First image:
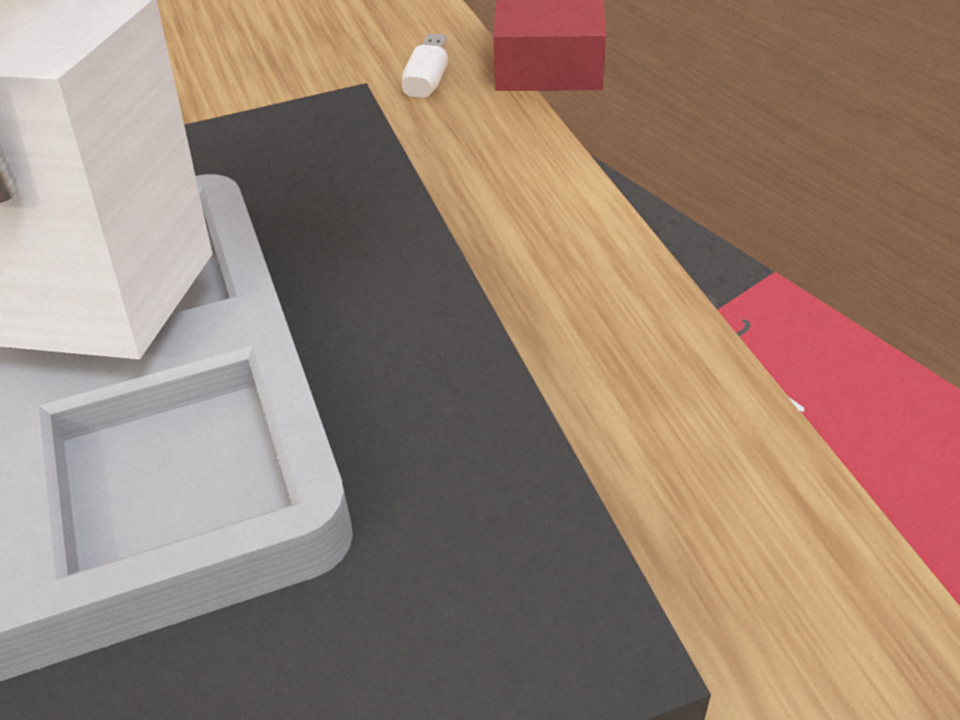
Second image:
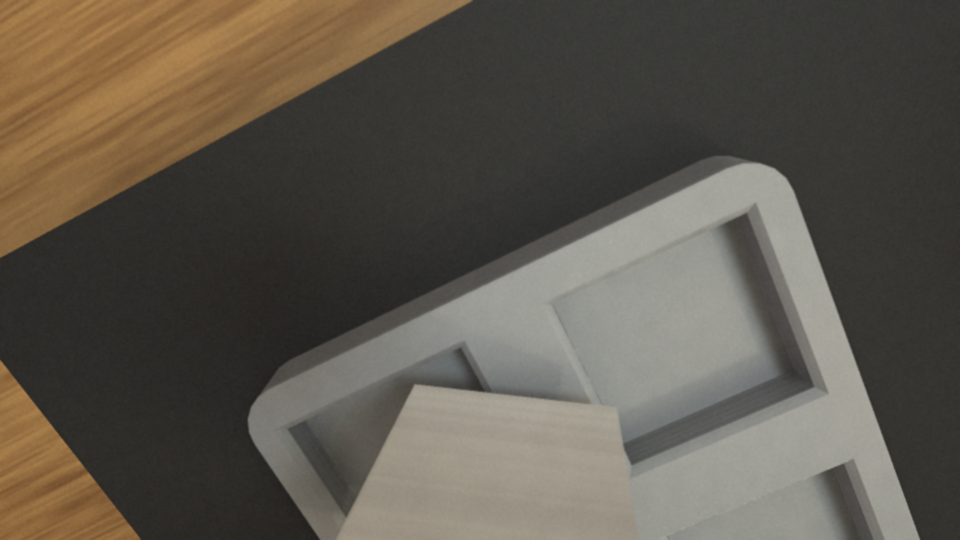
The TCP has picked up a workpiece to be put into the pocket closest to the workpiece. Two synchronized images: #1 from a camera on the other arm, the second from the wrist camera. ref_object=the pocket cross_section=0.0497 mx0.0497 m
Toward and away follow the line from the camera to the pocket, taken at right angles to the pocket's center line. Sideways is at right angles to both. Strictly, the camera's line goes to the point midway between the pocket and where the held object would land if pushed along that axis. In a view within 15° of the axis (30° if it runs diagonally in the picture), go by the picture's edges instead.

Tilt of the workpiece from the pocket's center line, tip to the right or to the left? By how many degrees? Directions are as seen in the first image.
left, 4°
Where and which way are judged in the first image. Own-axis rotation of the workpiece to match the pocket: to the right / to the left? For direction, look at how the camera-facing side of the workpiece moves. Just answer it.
right
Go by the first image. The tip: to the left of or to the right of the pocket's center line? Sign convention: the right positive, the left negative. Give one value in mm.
-10.8
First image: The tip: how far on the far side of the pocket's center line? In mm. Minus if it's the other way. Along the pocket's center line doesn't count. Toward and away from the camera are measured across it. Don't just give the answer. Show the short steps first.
The first image: tip at (93, 296), pocket at (125, 262)
The second image: tip at (506, 482), pocket at (418, 470)
Let g be the gap along the axis, d the offset away from the first image's camera, and s the offset to the right in the first image
s ≈ -10.8 mm
In the first image it looks -6.1 mm out along the axis: 0.8 g + 0.6 d + 0.01 s = -6.1
In the second image it looks 21.7 mm across the axis (right is positive): -0.74 d - 0.67 s = 21.7
Solving: g = 7.2 mm, d = -19.5 mm
Answer: -19.5
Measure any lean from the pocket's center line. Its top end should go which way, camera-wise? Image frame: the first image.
Toward the camera.
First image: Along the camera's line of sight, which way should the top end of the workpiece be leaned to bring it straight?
Toward the camera
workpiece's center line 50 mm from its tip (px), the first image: (38, 120)
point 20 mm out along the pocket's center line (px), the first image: (103, 205)
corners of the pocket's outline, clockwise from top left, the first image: (29, 232), (197, 191), (228, 293), (40, 343)
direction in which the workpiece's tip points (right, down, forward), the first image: [0.03, 0.78, 0.62]
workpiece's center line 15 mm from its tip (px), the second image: (501, 523)
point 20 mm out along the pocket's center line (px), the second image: (410, 523)
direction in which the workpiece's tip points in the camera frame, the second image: [0.13, -0.28, 0.95]
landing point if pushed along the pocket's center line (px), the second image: (505, 464)
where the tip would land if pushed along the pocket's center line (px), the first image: (102, 316)
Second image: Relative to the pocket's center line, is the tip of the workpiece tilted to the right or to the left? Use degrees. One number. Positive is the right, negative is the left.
8
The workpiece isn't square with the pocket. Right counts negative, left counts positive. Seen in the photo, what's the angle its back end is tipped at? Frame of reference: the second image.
8°
